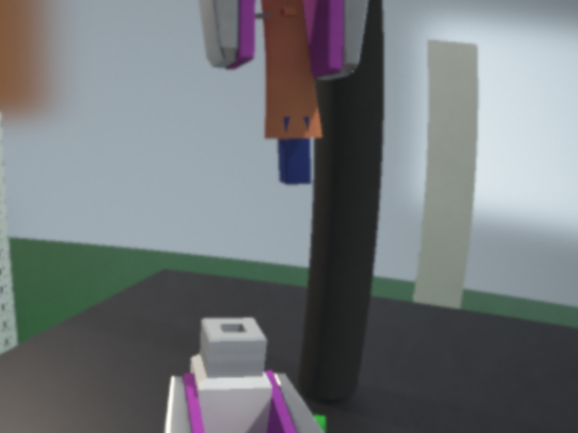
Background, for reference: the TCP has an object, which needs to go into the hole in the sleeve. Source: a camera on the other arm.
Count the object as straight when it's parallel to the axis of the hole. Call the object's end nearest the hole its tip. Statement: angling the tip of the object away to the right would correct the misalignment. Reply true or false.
false
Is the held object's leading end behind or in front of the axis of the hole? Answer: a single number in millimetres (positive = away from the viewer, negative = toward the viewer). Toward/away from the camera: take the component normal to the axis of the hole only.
-12.4
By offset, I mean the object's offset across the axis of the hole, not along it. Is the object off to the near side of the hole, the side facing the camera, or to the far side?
near
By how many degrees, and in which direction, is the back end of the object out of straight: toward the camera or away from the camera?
3°, toward the camera
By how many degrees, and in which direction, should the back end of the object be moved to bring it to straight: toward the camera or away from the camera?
3°, away from the camera
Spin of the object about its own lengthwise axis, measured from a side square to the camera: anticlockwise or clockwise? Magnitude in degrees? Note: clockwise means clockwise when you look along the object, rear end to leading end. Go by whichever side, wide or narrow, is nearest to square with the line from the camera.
Anticlockwise, 19°
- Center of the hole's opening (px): (233, 327)
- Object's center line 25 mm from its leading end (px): (283, 8)
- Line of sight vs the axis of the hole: 68°
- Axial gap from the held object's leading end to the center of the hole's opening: 27.7 mm
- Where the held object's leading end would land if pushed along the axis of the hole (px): (281, 360)
